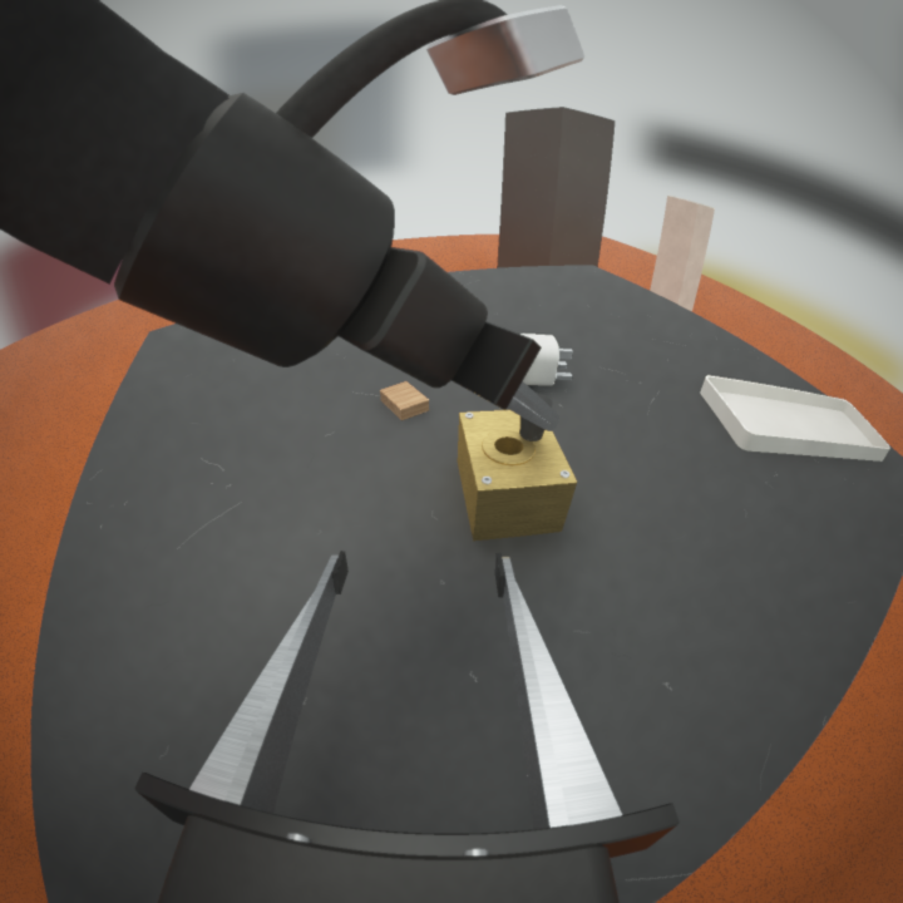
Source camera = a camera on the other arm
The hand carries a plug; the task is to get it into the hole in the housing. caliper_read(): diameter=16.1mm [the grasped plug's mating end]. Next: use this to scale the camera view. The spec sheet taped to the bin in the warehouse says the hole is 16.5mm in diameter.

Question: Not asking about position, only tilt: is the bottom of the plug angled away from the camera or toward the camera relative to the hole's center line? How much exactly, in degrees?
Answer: Toward, 1.0°

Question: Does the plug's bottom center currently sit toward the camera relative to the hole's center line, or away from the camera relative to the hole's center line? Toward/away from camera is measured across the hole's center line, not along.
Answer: Away
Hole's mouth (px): (508, 445)
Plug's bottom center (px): (531, 434)
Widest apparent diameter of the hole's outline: 29 px
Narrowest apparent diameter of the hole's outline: 18 px
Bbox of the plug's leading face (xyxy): [519, 427, 542, 441]
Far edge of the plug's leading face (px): (531, 427)
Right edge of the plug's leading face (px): (542, 436)
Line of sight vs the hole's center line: 52.0°
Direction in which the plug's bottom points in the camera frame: [-0.04, 0.78, 0.62]
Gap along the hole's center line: 2.5 mm
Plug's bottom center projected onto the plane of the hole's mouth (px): (530, 437)
